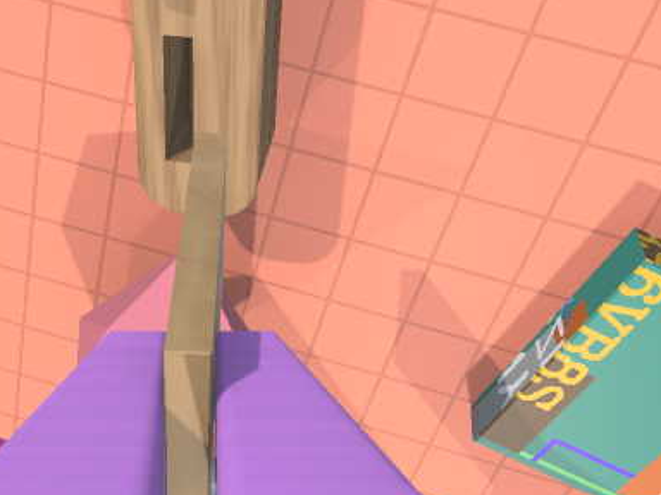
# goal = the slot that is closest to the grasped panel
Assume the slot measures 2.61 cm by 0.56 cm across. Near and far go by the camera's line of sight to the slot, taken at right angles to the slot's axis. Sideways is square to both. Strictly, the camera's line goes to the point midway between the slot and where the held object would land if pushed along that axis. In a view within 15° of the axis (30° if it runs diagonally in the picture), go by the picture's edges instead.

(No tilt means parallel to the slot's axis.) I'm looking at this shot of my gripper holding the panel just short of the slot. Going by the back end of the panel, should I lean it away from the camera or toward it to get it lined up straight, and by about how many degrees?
Away from the camera, 7.6°
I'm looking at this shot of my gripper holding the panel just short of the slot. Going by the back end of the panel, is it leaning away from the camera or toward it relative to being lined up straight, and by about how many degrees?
Toward the camera, 7.6°
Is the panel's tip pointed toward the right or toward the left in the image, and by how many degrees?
Toward the left, 6.9°
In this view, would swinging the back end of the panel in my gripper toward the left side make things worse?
No
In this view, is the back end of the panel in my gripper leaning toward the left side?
No
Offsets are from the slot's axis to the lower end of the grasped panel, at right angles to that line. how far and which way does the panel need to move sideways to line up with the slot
12.3 mm left
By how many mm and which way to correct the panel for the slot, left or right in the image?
12.3 mm left
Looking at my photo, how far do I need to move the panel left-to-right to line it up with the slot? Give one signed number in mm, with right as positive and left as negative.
-12.3 mm
